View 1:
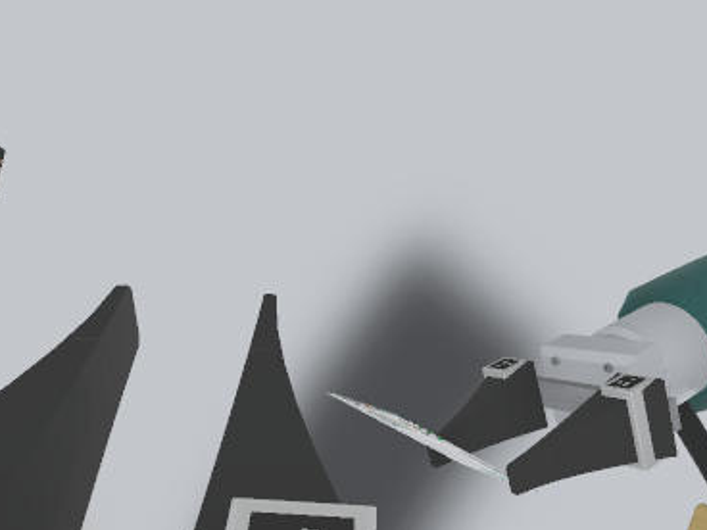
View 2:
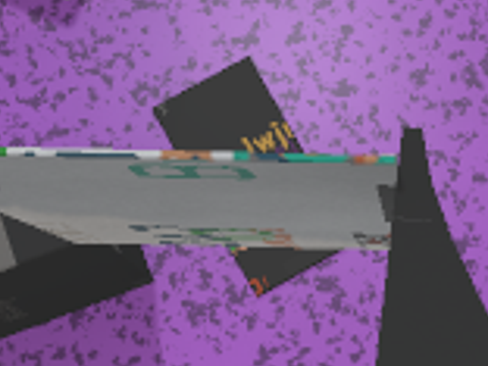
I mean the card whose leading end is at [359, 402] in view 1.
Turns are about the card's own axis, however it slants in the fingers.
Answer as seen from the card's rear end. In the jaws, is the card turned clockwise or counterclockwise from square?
counterclockwise
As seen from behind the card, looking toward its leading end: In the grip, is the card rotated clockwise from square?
no
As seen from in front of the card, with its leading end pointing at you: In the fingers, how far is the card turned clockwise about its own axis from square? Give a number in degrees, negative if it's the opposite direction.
2
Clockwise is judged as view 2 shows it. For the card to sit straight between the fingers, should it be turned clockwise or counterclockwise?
clockwise
